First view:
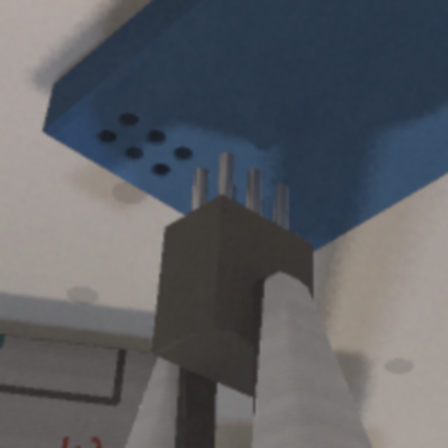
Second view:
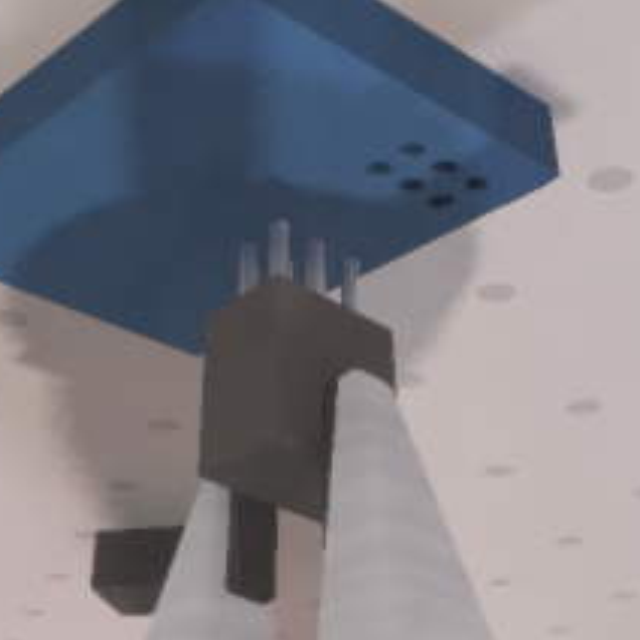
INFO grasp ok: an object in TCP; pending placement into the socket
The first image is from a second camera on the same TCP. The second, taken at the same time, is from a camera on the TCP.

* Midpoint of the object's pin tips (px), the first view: (241, 180)
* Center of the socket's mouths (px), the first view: (145, 146)
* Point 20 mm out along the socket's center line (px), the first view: (130, 263)
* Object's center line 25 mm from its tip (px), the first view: (233, 355)
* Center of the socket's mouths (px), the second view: (427, 178)
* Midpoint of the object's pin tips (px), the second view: (299, 254)
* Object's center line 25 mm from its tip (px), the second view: (301, 474)
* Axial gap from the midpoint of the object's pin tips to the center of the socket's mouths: 8.1 mm
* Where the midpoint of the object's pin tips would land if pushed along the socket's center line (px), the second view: (299, 191)
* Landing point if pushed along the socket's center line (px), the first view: (243, 135)
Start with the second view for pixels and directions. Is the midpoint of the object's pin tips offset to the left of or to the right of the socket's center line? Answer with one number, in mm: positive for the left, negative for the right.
14.4
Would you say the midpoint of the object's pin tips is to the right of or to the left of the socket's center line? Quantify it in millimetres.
Left, 14.4 mm
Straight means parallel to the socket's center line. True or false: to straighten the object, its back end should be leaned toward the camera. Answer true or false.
false
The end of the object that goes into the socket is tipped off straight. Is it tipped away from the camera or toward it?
away
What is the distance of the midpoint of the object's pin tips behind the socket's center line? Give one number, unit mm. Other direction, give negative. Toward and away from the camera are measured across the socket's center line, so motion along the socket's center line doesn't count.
2.1
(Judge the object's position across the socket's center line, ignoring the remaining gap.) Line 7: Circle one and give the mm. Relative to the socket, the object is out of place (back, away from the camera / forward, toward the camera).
Back, away from the camera, 2.1 mm
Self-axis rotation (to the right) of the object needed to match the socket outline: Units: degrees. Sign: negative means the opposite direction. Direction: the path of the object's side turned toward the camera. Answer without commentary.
0
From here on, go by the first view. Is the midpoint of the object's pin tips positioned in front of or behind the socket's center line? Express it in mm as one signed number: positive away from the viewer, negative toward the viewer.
-4.0
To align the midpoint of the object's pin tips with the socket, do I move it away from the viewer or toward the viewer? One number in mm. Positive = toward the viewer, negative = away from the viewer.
-4.0
